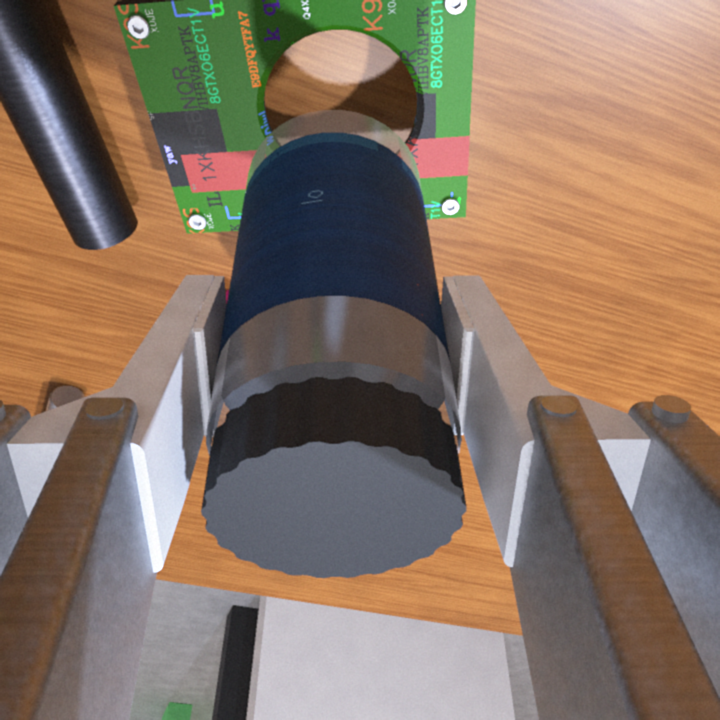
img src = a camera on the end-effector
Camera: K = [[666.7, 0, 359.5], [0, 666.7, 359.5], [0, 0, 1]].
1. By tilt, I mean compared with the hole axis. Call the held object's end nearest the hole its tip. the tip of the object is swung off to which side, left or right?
left
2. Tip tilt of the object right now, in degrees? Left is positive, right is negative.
+2.0°
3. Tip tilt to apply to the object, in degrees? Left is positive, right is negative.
-2.0°
